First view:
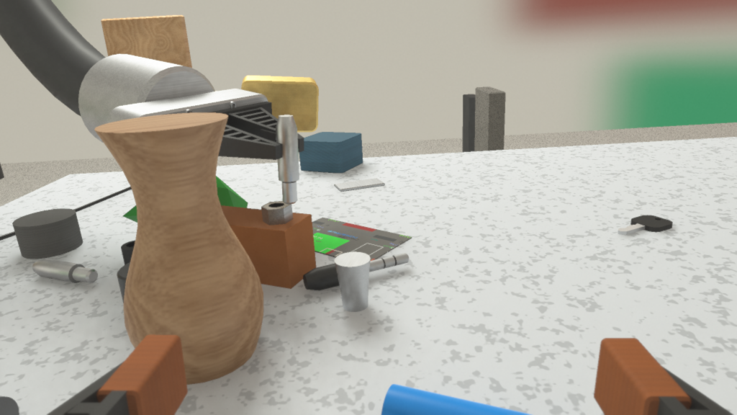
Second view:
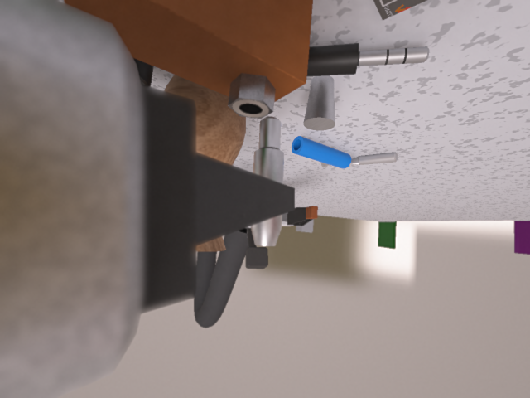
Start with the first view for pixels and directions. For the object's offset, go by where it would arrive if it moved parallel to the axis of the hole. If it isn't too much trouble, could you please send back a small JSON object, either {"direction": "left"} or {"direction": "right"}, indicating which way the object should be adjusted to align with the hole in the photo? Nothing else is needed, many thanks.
{"direction": "left"}

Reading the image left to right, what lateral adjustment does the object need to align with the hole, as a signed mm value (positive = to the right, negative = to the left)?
-8 mm

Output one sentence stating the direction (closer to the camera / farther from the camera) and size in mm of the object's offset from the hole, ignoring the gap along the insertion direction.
The object is 4 mm closer to the camera.

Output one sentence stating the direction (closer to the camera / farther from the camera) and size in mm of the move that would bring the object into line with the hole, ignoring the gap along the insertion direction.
Move it 4 mm farther from the camera.

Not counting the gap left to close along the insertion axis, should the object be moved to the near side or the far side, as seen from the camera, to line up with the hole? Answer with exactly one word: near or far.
far

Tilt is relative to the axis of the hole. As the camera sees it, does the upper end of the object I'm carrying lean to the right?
Yes

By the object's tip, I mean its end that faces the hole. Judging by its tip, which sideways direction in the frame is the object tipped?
Left

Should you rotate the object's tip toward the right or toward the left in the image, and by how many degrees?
Toward the right, 3°
